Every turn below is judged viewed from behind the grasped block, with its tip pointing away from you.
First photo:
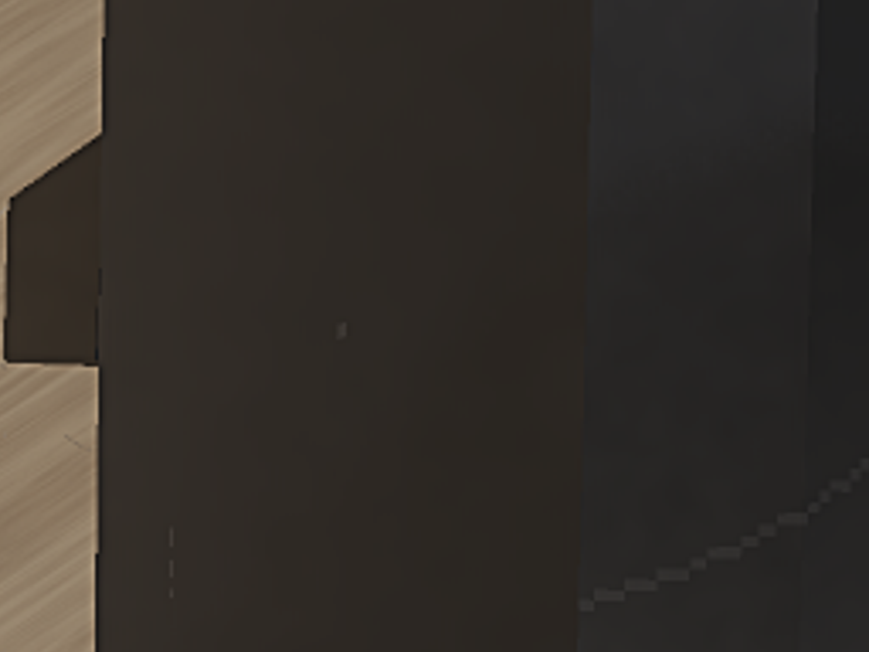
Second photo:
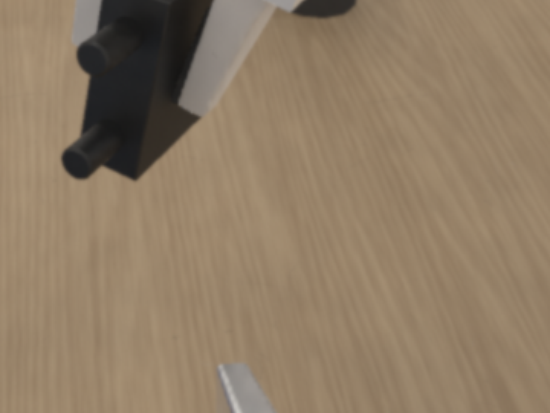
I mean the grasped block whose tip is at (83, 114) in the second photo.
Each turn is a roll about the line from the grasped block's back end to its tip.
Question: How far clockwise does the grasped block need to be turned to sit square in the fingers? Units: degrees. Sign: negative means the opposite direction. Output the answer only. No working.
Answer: -9
